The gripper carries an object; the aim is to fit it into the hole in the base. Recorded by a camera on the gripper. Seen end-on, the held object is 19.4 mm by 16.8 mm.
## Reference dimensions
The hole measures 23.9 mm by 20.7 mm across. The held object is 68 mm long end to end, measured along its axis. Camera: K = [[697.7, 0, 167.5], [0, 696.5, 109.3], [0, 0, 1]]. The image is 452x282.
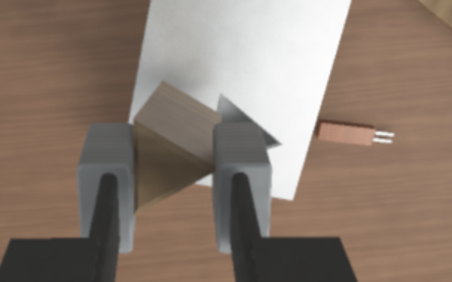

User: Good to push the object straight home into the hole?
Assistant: Not yet. Swing the object's rear end 2° right and 14° farther from the camera, pivoting on its tip. Roll it 11° clockwise, as seen from its rear end. Move the object 14.7 mm right and 14.2 mm farther from the camera. Then guide it straight in.
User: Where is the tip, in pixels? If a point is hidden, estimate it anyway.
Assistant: (182, 113)
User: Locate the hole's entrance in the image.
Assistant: (235, 136)
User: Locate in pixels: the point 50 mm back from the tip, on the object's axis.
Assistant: (168, 149)
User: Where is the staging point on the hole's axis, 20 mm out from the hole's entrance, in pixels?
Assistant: (241, 165)
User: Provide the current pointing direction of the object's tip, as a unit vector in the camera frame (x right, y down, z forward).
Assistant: [0.08, -0.15, 0.98]
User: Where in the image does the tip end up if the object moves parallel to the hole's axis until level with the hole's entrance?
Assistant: (182, 99)
